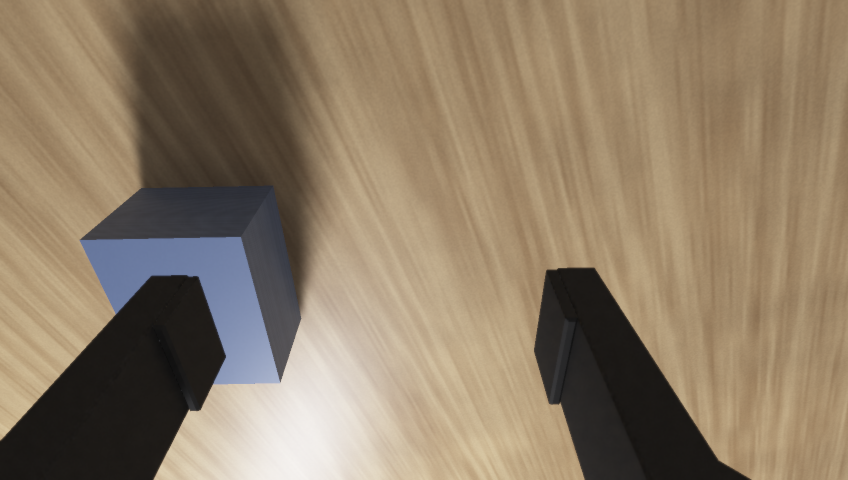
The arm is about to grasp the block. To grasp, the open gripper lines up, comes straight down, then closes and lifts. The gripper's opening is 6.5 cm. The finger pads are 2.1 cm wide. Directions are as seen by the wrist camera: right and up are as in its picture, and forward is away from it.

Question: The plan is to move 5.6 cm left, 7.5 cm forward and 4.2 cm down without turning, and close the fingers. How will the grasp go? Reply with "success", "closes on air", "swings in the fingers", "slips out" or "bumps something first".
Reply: closes on air
